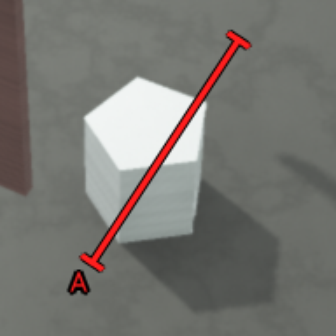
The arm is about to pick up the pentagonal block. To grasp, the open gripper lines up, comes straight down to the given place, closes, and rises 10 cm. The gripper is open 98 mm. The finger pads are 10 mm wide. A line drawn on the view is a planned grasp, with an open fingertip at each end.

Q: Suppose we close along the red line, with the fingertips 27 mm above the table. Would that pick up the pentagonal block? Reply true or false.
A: true
